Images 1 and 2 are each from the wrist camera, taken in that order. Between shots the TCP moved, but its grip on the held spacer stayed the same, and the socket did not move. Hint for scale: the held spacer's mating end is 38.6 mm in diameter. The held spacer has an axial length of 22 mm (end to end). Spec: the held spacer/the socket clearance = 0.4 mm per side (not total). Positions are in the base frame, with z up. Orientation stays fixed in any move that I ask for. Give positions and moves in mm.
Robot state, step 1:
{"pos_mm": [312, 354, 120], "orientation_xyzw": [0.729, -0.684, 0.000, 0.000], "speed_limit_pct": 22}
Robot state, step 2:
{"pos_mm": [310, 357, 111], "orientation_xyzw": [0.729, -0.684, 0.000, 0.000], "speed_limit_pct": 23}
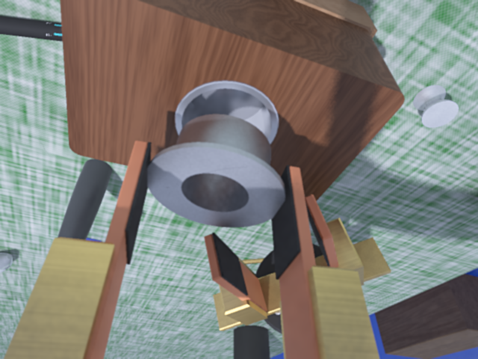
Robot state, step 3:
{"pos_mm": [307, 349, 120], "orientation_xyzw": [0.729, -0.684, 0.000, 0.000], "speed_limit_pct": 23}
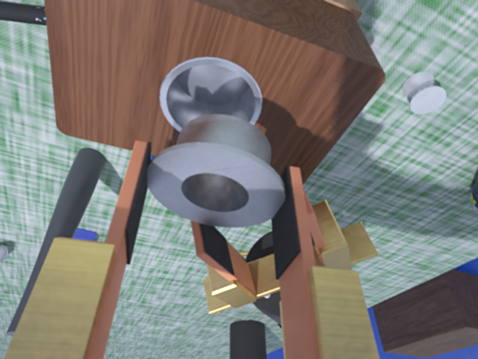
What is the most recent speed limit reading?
23%
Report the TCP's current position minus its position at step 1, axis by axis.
[-5, -5, 0]
